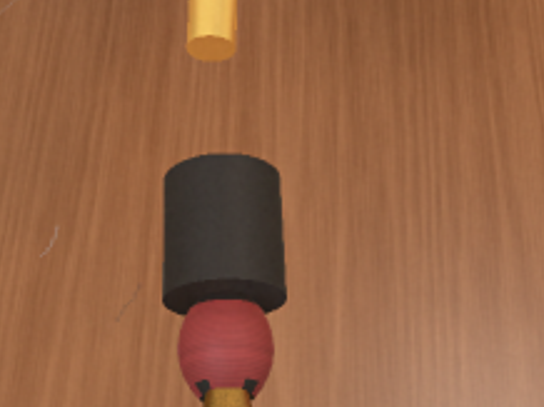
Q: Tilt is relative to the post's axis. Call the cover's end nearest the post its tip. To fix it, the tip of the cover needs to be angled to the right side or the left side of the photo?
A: It needs to be angled to the right side.

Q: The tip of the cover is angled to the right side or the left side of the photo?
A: It is angled to the left side.

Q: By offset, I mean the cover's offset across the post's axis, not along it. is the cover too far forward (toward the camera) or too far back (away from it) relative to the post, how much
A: too far back, 2.2 mm

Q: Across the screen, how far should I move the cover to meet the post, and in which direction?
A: 2.0 mm to the left
